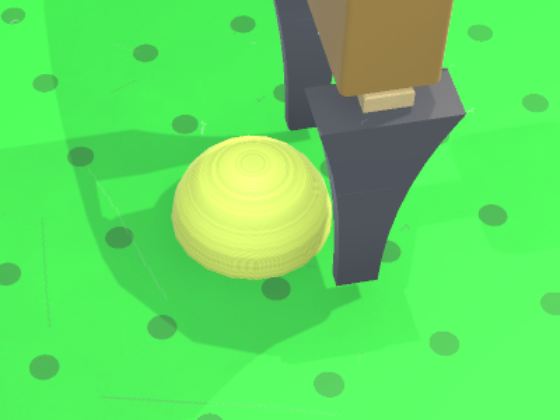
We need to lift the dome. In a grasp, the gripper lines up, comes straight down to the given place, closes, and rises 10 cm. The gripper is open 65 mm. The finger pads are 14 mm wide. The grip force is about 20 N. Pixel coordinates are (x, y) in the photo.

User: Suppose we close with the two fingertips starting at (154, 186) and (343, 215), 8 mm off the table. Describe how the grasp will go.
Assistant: It's held firmly, and lifts cleanly.
